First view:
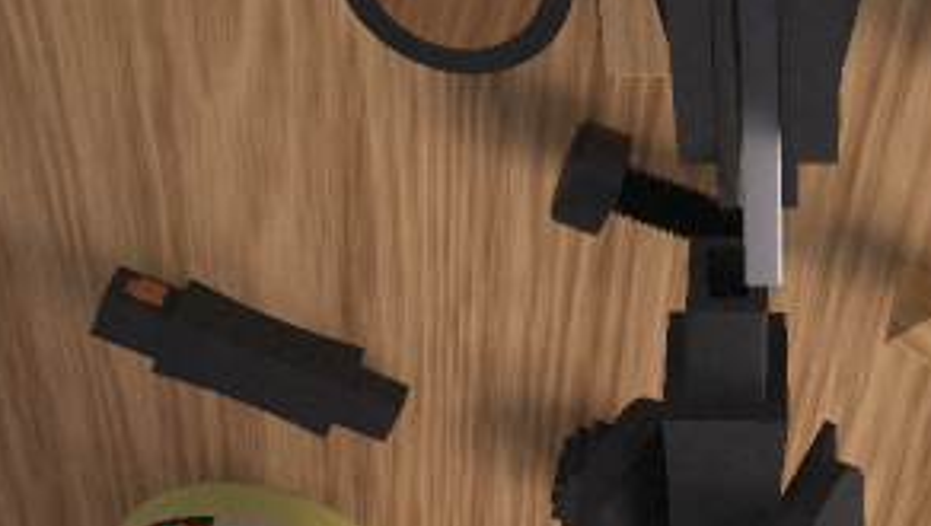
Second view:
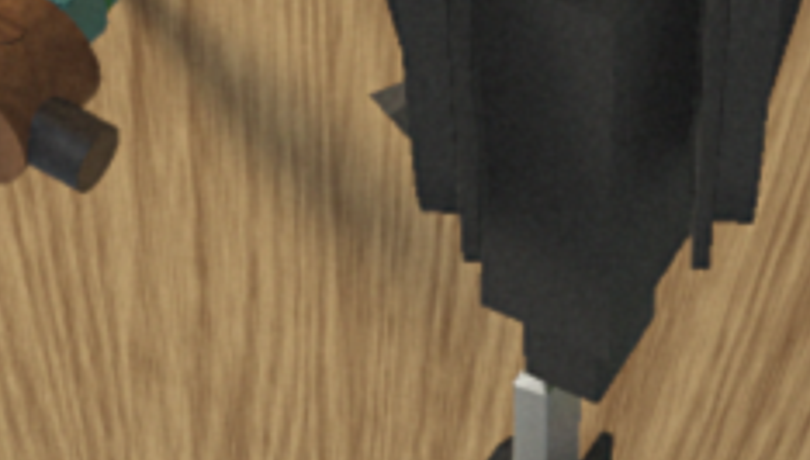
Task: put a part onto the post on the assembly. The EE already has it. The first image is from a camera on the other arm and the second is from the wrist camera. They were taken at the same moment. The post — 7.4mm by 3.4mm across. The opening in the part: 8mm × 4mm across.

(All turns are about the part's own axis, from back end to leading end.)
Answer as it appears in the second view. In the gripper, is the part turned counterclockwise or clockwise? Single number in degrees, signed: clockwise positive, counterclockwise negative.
25.6

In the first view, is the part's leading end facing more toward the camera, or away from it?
toward

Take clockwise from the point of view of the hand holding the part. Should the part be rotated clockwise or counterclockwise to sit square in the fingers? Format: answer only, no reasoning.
counterclockwise

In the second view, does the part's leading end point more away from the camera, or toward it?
away

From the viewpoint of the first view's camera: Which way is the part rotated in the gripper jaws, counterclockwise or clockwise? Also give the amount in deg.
25.6 degrees counterclockwise
